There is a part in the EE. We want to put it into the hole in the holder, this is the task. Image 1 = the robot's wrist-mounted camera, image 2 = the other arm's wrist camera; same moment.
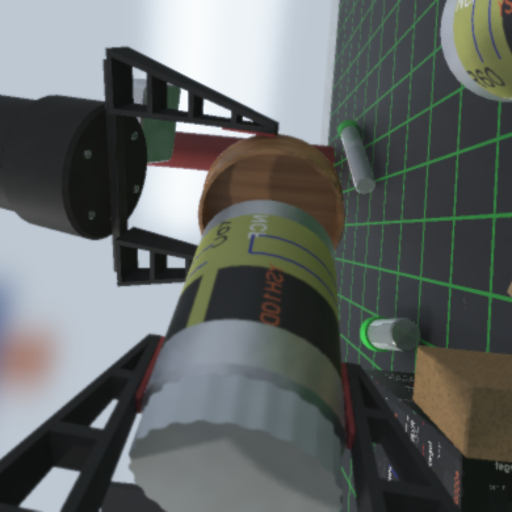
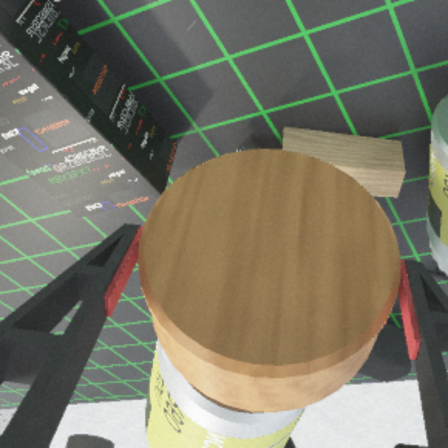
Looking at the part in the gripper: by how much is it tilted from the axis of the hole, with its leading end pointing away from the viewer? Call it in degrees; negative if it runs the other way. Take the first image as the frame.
-9.4

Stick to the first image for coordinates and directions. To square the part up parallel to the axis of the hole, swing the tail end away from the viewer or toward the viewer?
Toward

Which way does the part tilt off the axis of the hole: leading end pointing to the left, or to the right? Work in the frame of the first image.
Right

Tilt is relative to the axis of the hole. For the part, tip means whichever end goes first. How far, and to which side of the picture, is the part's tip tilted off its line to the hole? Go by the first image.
2.4° to the right

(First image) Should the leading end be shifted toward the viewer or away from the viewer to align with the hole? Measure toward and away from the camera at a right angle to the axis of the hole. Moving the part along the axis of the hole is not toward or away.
Toward
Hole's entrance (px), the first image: (269, 220)
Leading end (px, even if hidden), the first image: (266, 254)
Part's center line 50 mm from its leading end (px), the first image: (251, 350)
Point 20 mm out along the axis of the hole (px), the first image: (268, 240)
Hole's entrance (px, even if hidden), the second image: (266, 286)
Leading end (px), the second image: (247, 325)
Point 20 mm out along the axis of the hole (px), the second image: (263, 321)
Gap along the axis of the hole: 22.9 mm
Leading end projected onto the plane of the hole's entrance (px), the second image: (249, 285)
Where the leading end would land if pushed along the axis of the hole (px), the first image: (268, 230)
